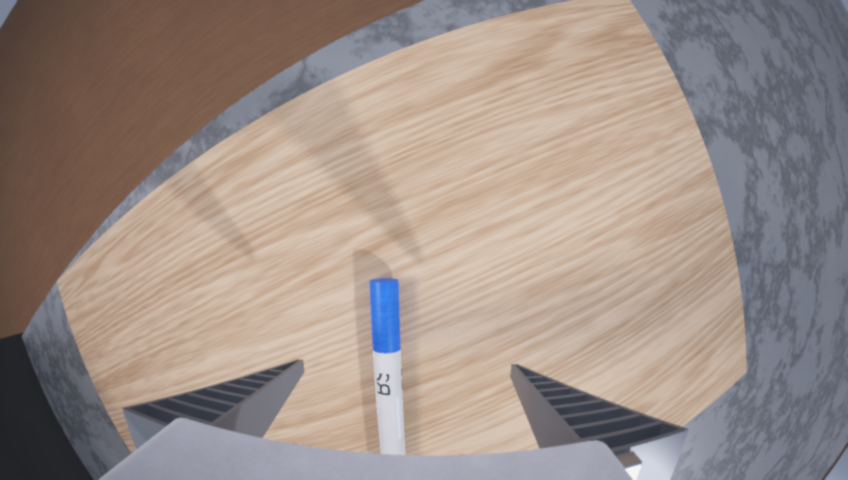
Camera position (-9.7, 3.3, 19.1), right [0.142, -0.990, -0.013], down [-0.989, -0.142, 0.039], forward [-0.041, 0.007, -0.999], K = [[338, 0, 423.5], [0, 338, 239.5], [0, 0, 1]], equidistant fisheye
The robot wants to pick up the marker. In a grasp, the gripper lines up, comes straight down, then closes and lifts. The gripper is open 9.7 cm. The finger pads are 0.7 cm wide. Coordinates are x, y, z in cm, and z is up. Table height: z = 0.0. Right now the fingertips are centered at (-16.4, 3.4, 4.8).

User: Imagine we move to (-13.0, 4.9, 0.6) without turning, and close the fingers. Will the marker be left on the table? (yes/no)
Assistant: no

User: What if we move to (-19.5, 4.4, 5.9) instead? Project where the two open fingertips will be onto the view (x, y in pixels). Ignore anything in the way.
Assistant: (275, 424) and (479, 436)

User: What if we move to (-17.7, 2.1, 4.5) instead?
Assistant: (329, 391) and (528, 392)

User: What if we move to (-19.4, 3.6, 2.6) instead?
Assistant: (312, 397) and (486, 402)
